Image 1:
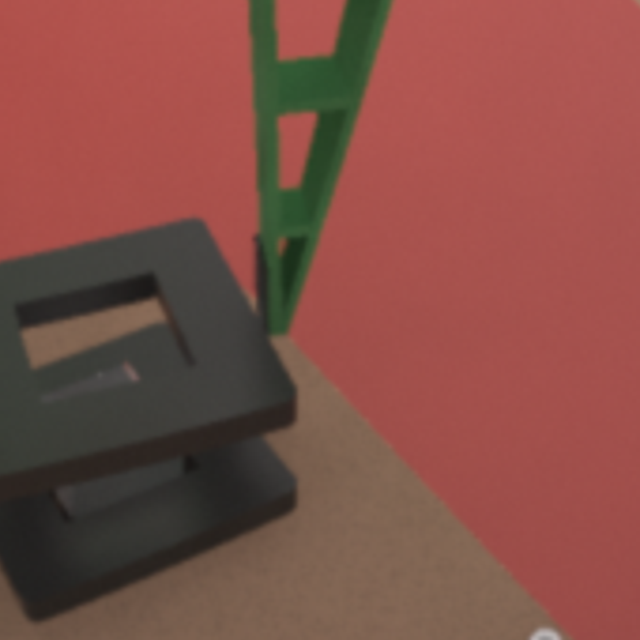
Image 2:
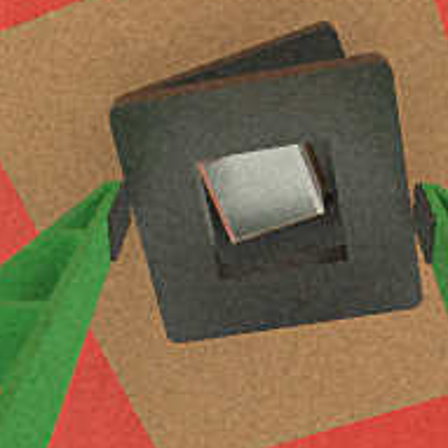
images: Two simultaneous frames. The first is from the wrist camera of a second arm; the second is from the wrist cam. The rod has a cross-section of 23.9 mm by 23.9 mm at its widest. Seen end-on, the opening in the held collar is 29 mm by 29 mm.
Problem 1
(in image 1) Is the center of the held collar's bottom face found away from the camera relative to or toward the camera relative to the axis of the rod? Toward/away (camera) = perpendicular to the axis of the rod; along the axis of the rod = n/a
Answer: Away

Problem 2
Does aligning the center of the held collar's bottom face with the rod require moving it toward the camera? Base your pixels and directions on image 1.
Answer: Yes

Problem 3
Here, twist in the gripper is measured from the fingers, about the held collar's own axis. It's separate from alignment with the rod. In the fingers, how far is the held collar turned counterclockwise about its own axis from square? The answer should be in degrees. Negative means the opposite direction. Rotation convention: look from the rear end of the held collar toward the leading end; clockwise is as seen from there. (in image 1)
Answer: 11

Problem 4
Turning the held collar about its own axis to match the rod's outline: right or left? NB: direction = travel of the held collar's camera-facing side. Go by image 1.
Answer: Right

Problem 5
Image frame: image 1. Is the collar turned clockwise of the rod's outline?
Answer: Yes.

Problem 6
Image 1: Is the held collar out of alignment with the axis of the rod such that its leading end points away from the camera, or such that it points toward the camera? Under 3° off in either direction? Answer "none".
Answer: none

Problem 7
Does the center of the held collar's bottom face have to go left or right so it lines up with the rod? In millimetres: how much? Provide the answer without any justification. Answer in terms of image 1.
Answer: Left, 3.0 mm
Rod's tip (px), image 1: (97, 414)
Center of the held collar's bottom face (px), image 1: (105, 361)
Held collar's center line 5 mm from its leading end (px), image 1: (102, 342)
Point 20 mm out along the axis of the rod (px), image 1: (86, 341)
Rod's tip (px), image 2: (260, 189)
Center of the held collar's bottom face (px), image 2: (272, 197)
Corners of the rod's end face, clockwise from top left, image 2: (202, 165), (286, 136), (316, 212), (235, 239)
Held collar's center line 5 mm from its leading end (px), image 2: (272, 207)
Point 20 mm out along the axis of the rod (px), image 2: (258, 228)
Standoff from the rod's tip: 11.4 mm
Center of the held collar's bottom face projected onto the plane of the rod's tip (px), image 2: (272, 177)
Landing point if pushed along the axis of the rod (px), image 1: (111, 402)

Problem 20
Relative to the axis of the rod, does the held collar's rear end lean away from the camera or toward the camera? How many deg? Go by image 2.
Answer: 0°
